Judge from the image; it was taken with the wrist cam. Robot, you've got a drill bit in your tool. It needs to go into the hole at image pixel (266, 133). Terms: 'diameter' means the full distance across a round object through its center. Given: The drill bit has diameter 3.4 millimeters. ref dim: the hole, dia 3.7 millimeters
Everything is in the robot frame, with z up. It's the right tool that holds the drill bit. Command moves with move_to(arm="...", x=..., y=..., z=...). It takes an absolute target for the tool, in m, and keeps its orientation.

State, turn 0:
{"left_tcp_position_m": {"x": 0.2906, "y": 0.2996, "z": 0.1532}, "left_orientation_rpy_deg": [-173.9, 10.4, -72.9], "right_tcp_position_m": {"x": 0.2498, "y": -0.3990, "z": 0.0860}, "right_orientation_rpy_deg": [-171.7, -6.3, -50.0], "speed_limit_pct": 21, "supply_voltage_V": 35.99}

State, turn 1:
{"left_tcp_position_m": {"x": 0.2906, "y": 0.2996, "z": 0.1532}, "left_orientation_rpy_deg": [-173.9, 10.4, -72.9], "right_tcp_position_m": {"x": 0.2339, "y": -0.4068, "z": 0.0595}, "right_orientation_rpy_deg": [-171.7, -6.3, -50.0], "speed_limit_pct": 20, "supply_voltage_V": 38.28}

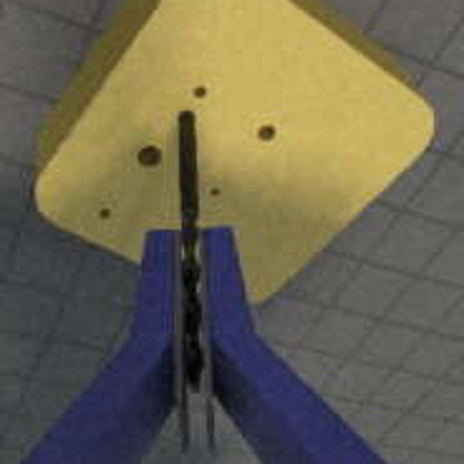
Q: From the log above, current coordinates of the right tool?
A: {"x": 0.2339, "y": -0.4068, "z": 0.0595}

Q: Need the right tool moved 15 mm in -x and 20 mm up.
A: move_to(arm="right", x=0.2189, y=-0.4068, z=0.0795)

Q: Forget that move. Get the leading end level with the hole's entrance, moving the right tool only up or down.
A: move_to(arm="right", x=0.2339, y=-0.4068, z=0.0581)

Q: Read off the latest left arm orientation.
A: [-173.9, 10.4, -72.9]
